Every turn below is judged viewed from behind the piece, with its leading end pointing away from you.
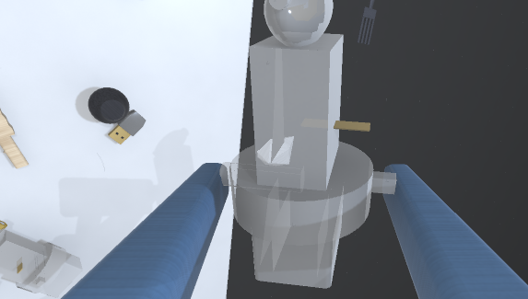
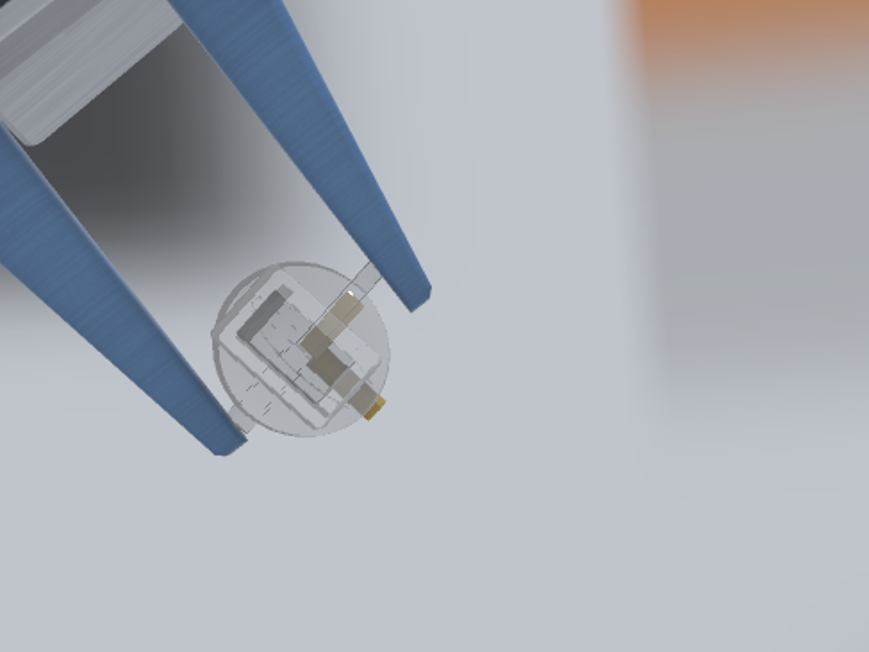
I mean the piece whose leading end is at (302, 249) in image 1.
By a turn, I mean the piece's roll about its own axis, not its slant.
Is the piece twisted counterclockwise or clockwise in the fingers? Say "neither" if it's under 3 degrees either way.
clockwise
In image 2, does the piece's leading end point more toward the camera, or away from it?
toward
